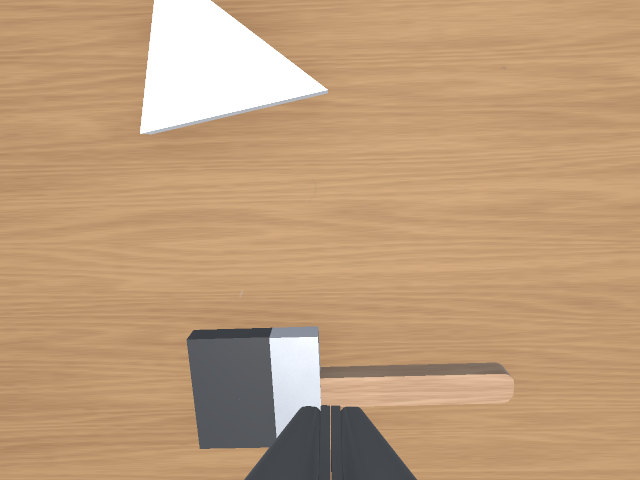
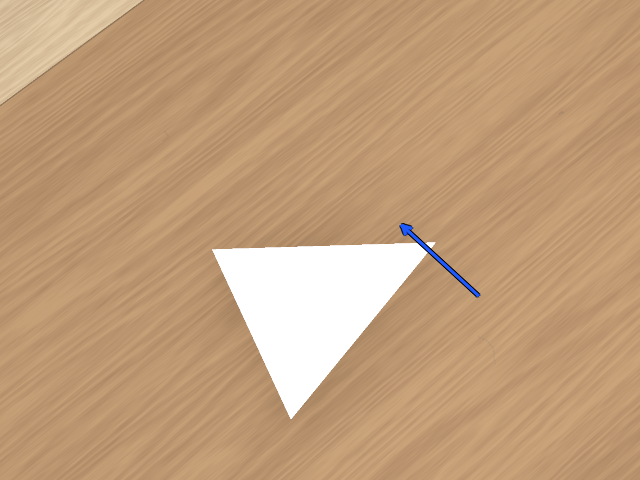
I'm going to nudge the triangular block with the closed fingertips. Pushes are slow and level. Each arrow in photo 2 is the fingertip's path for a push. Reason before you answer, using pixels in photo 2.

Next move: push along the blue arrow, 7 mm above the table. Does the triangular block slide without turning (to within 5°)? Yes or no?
Center of mass: (313, 303)
Path: (477, 295) to (402, 225)
Looking along the push, its line passes 50 mm right of the center of mass.
Pushing on the right turns it counterclockwise.
Answer: No
